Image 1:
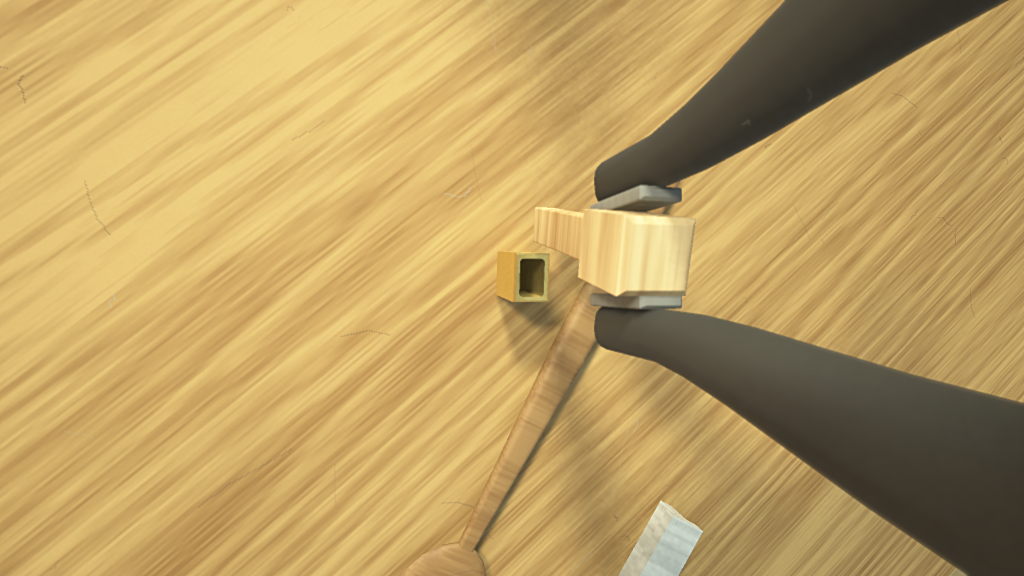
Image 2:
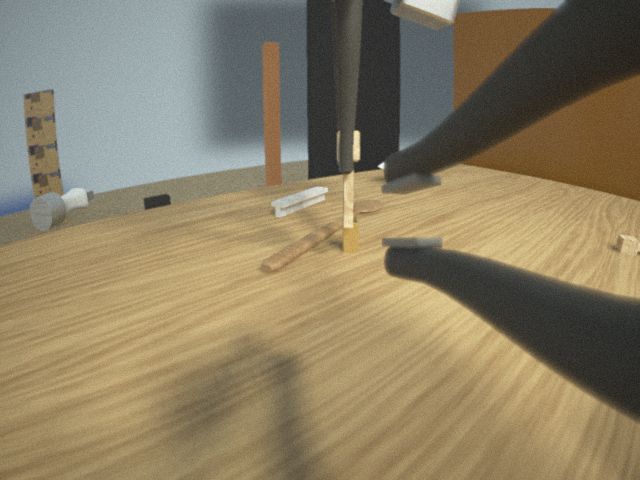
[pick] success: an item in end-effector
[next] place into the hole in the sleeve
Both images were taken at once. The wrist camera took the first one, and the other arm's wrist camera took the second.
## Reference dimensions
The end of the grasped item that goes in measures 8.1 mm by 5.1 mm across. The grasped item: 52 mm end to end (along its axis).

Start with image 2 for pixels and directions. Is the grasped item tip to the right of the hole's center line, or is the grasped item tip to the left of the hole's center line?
Left

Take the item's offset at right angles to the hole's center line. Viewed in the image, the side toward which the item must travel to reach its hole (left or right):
Right

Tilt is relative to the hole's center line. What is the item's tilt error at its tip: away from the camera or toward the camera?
The tip is off by 7.0° toward the camera.

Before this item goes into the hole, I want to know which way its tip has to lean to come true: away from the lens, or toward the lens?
Away from the lens

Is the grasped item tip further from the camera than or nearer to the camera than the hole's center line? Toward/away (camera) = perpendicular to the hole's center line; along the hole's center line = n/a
Nearer

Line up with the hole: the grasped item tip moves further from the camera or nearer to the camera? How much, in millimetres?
Further, 12.9 mm
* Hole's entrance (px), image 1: x=532, y=277
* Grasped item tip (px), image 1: x=544, y=224
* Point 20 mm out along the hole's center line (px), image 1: x=561, y=284
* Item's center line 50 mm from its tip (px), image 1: x=653, y=256
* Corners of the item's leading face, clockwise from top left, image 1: x=535, y=207, x=555, y=208, x=553, y=242, x=532, y=241
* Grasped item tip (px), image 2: x=347, y=225
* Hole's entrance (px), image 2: x=350, y=220
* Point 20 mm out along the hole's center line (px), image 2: x=351, y=187
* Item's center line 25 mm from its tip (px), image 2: x=348, y=180
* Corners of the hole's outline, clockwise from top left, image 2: x=344, y=218, x=355, y=218, x=356, y=222, x=345, y=222
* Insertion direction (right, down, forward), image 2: [0.00, 0.94, 0.34]
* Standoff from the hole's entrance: 0.7 mm
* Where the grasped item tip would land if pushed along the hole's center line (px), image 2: x=347, y=227
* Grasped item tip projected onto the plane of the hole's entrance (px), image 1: x=543, y=224

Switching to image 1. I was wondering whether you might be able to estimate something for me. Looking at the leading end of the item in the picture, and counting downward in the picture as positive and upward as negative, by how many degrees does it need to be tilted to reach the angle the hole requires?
+7.0°

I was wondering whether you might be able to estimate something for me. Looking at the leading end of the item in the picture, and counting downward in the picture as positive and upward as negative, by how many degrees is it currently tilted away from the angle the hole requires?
-7.0°

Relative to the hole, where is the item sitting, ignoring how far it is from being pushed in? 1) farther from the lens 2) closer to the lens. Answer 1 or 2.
1
